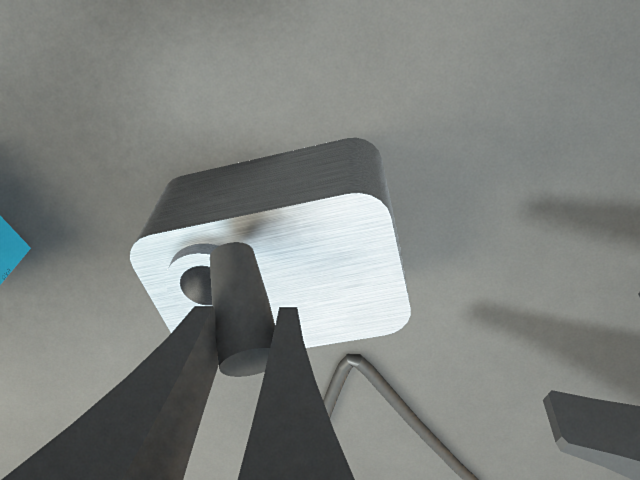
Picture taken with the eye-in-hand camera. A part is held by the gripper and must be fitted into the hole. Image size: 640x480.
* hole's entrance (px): (205, 286)
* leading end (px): (231, 255)
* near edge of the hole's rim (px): (211, 267)
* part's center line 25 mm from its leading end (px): (248, 344)
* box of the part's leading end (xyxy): [209, 242, 253, 268]
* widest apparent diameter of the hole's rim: 53 px
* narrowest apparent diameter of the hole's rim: 39 px
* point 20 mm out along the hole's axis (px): (188, 339)
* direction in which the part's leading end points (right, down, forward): [-0.24, -0.79, 0.56]
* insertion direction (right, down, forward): [0.03, -0.57, 0.82]
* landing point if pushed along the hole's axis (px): (233, 249)

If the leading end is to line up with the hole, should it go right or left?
left

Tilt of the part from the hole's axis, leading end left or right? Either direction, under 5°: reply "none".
left

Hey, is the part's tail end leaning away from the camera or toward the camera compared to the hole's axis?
away

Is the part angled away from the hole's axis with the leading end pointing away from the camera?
no

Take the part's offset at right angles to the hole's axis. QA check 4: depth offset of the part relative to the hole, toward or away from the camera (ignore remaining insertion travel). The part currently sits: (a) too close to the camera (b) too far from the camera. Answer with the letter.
a
